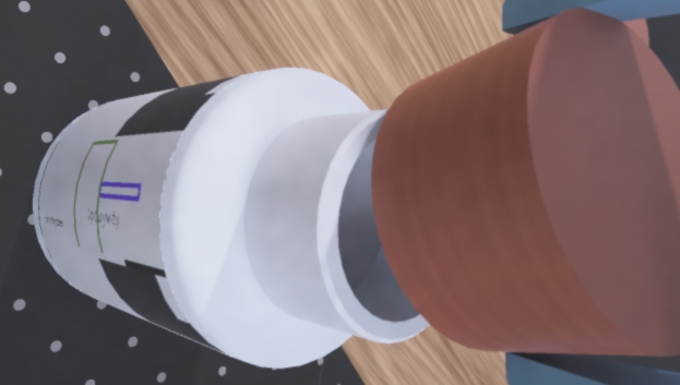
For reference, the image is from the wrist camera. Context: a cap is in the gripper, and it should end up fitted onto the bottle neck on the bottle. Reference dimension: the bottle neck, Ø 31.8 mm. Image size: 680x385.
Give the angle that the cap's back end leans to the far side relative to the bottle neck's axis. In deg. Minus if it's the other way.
-8

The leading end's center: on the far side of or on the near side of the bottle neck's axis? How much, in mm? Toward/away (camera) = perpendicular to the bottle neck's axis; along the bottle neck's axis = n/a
Far side, 7 mm

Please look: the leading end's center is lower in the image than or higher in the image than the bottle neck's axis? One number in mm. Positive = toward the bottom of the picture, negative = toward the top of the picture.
-3

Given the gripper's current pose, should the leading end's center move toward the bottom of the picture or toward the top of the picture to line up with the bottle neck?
Down

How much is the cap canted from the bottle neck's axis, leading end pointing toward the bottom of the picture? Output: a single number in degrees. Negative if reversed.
12

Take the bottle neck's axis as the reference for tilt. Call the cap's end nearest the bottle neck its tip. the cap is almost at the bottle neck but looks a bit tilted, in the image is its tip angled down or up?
its tip is angled down.
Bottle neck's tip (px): [405, 224]
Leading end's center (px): [475, 205]
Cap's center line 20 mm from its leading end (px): [618, 174]
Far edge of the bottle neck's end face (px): [468, 227]
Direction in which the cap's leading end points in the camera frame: [-0.56, 0.26, 0.79]
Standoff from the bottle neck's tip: 6 mm
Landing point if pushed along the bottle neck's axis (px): [437, 203]
